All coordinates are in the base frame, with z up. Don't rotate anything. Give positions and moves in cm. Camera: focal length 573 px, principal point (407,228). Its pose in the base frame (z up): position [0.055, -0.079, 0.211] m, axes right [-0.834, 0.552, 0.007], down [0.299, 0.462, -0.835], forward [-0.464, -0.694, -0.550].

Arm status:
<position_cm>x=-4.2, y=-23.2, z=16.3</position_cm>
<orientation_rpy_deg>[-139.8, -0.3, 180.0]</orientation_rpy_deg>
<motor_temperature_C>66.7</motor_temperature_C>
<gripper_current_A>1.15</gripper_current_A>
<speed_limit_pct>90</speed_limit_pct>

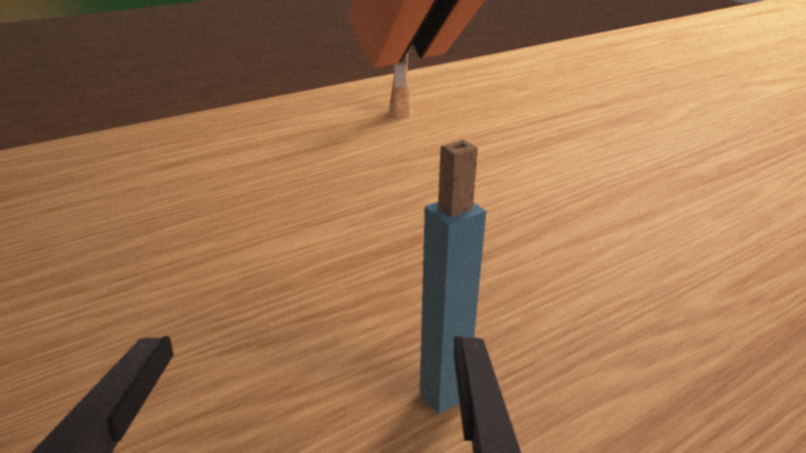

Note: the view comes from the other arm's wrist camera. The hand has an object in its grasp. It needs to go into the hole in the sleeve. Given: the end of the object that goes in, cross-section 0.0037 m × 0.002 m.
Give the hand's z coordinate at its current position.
16.3 cm
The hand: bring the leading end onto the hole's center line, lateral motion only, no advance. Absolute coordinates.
x=-4.2, y=-20.0, z=16.3
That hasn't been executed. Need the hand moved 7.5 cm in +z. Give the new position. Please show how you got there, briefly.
Now at x=-4.2, y=-23.2, z=16.3
Move by x=0.0, y=0.0, z=7.5
x: -4.2 + 0.0 = -4.2
y: -23.2 + 0.0 = -23.2
z: 16.3 + 7.5 = 23.8
Answer: x=-4.2, y=-23.2, z=23.8
